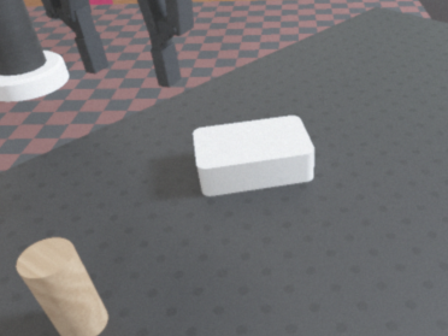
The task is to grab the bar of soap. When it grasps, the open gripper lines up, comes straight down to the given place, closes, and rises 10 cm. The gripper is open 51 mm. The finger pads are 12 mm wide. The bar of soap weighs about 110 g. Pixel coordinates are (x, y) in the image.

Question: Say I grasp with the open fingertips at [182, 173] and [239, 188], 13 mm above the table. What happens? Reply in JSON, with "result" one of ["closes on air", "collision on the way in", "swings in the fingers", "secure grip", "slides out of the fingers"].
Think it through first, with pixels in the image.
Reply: Way in: clear.
The fingers overlap it by 14 mm from their tips.
They meet a corner or a slope.
That's too steep for friction to hold.
Answer: {"result": "slides out of the fingers"}
